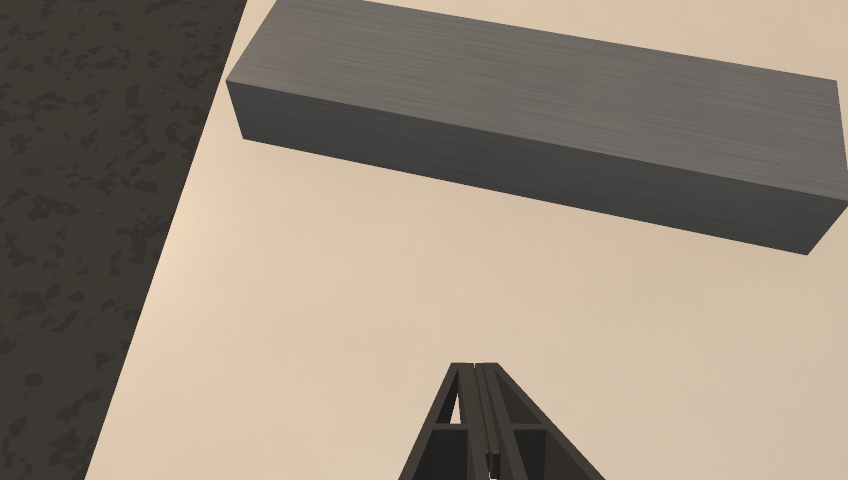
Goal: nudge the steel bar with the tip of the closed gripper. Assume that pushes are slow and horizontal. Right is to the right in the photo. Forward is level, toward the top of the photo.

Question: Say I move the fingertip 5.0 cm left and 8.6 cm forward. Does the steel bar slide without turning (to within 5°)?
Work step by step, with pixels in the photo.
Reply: The push goes from [474, 373] to [269, 70].
In the photo, it goes mostly up.
The center of mass is at [526, 111]. Projected to the push's height, it's at [528, 98].
The push's line passes left of the center of mass.
Pushing up, left of the center of mass, turns it clockwise.
Answer: No
